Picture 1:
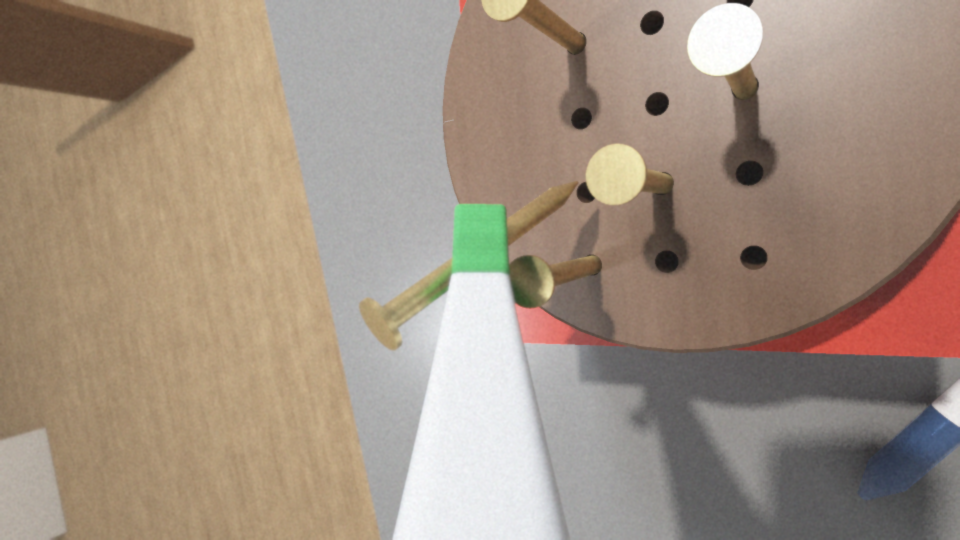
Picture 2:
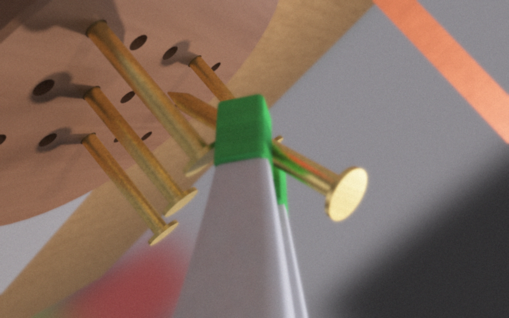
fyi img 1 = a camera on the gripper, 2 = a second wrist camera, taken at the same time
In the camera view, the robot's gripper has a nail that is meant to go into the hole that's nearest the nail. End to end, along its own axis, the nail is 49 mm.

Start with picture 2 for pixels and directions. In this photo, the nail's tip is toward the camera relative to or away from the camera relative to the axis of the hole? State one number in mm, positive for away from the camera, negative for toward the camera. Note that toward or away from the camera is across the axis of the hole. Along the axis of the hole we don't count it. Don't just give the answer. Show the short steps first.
Picture 2: tip at [168, 92], hole at [138, 42]
Picture 1: tip at [577, 182], hole at [586, 192]
Let g be the gap along the axis, d the offset away from picture 2's camera, and s the offset to the right in picture 2
s ≈ -2.0 mm
In picture 2 it looks 11.8 mm out along the axis: 0.9 g + 0.43 d = 11.8
In picture 1 it looks -1.8 mm across the axis (down is positive): -1.0 d - 0.1 s = -1.8
Solving: g = 12.2 mm, d = 2.0 mm
Answer: +2.0
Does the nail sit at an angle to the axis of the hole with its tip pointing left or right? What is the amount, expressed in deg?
left, 14°
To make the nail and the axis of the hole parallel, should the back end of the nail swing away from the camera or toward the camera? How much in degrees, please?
away, 32°
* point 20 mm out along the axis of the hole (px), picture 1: [549, 189]
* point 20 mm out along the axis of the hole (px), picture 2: [197, 111]
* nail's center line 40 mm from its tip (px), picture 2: [307, 171]
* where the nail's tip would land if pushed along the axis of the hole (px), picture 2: [133, 51]
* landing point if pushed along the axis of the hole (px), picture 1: [597, 184]
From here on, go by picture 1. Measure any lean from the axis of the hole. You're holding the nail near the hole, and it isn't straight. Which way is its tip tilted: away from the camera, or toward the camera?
toward
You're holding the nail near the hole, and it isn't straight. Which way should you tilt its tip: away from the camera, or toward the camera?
away
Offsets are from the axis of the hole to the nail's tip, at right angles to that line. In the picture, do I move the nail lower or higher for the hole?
Move it lower in the picture.
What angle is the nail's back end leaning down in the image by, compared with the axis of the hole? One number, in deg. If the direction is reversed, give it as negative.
+30
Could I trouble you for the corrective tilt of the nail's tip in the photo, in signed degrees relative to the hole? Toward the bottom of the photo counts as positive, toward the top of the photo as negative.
+30°
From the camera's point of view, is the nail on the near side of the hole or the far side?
The near side.
